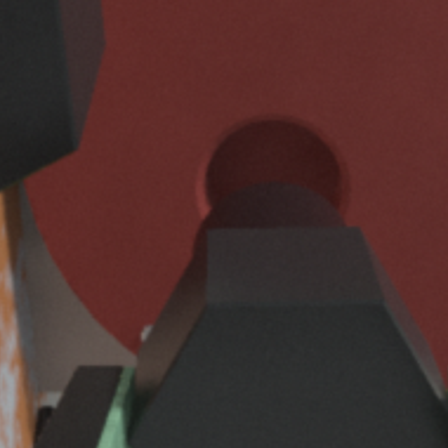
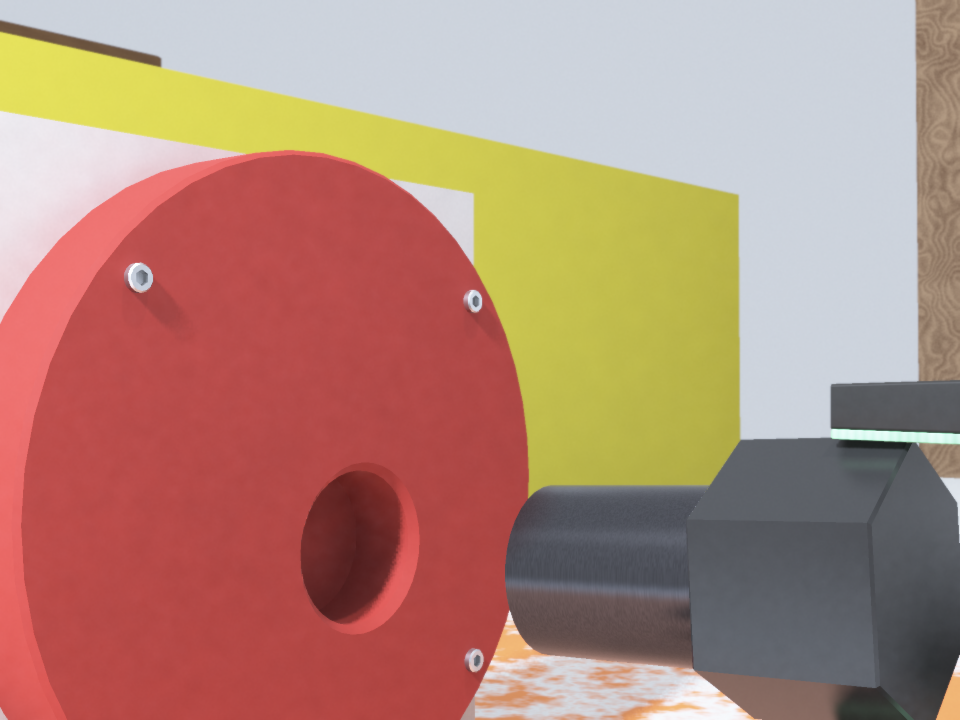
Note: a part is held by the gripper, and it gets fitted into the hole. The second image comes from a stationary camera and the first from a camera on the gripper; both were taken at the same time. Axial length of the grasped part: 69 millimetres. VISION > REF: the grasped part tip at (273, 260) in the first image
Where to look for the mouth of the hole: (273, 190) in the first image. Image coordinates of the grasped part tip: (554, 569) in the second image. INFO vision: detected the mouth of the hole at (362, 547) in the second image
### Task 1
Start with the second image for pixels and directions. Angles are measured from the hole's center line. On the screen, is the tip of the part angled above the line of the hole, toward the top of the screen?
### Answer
No

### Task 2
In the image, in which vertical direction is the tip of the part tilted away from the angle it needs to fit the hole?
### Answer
Down

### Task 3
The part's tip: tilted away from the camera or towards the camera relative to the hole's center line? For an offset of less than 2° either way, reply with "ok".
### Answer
ok

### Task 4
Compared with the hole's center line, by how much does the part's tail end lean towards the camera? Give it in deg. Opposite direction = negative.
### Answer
-1
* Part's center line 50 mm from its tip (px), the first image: (288, 376)
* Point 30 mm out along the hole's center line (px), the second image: (471, 559)
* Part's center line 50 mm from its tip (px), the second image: (806, 581)
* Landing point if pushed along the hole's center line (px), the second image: (361, 547)
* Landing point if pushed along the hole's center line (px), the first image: (273, 189)
